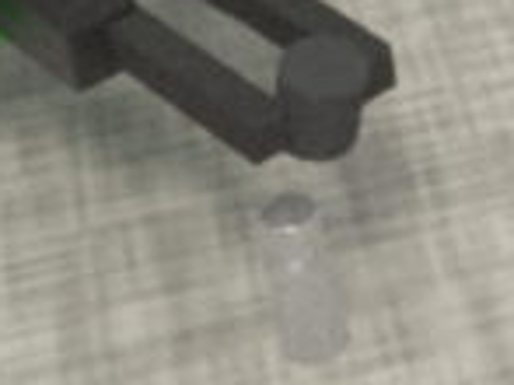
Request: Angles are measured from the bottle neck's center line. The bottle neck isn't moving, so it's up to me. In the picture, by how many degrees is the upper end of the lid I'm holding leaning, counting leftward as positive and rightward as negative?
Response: -13°
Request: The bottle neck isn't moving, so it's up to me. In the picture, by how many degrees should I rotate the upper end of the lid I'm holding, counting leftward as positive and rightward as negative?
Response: 13°
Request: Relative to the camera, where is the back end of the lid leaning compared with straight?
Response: Toward the camera
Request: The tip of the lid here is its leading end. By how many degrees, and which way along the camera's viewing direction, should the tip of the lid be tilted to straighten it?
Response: 11° toward the camera
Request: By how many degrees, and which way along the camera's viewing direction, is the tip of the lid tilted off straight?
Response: 11° away from the camera
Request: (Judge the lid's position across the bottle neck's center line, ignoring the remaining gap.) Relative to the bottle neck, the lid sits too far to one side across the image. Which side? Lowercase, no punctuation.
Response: right
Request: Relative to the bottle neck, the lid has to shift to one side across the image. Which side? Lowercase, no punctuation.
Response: left
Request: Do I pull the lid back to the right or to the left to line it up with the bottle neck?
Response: left
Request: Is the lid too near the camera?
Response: No
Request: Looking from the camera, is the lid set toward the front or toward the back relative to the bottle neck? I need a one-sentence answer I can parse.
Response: It is set toward the back.
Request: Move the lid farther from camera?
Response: No
